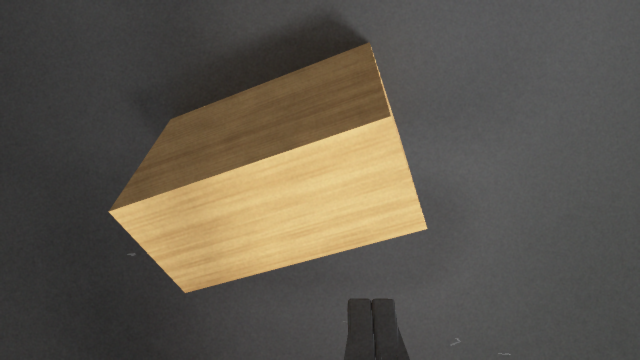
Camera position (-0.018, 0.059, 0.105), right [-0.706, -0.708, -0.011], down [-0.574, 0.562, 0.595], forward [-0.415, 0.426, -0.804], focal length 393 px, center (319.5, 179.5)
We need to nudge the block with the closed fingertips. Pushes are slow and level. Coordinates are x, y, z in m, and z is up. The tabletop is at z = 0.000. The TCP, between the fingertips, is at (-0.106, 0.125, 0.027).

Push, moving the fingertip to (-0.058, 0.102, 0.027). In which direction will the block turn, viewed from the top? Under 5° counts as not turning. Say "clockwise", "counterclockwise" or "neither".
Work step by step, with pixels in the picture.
The push goes from (370, 304) to (312, 179).
In the picture, it goes mostly up.
The center of mass is at (279, 165). Projected to the push's height, it's at (276, 178).
The push's line passes right of the center of mass.
Pushing up, right of the center of mass, turns it counterclockwise.
Answer: counterclockwise
